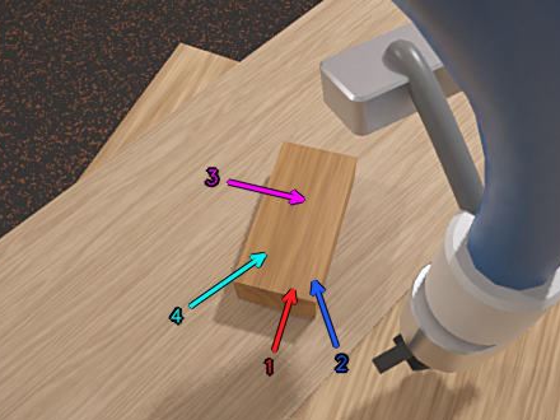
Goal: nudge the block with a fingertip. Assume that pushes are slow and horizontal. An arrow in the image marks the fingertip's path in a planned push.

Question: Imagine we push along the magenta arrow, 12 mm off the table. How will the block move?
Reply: It slides, and turns clockwise by about 35° (seen from above).
